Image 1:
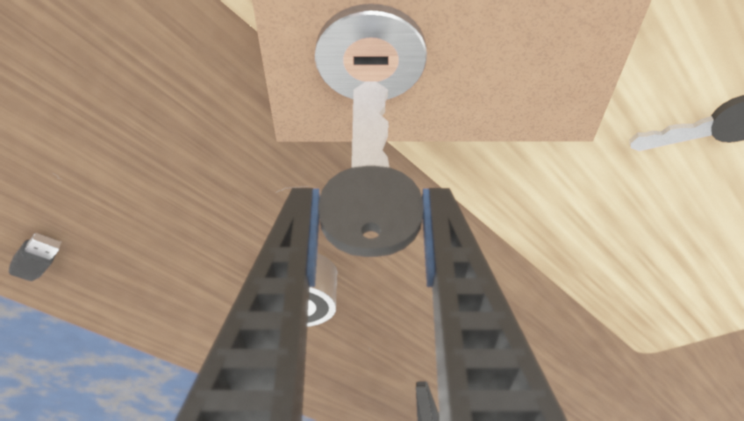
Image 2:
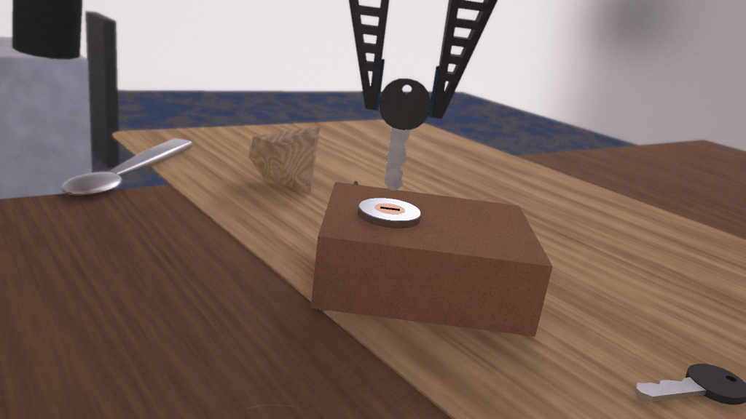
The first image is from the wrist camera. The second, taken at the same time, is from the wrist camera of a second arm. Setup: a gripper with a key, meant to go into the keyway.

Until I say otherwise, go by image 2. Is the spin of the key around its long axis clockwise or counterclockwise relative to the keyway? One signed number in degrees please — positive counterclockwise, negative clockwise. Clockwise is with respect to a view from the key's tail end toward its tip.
0
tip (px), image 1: (370, 85)
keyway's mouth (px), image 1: (370, 60)
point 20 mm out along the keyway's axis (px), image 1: (370, 113)
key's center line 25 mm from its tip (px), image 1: (370, 158)
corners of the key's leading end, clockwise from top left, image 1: (365, 81), (376, 81), (375, 88), (365, 88)
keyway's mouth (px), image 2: (390, 208)
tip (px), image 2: (392, 189)
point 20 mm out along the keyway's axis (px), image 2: (395, 168)
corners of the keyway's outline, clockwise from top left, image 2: (380, 206), (399, 208), (399, 211), (380, 208)
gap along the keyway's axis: 9.6 mm
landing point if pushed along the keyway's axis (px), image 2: (390, 208)
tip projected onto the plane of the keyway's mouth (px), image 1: (370, 60)
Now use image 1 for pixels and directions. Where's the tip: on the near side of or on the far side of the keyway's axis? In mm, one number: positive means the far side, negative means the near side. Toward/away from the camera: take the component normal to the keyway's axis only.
0.0
